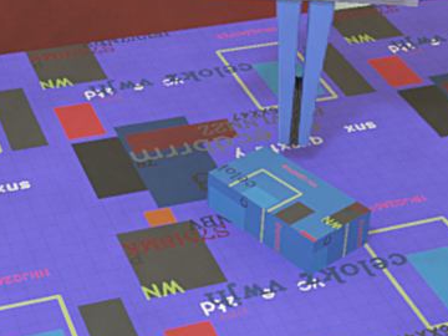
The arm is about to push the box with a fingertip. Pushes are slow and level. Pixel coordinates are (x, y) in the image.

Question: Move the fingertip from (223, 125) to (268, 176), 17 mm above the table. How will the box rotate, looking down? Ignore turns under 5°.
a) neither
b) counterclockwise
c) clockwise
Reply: a
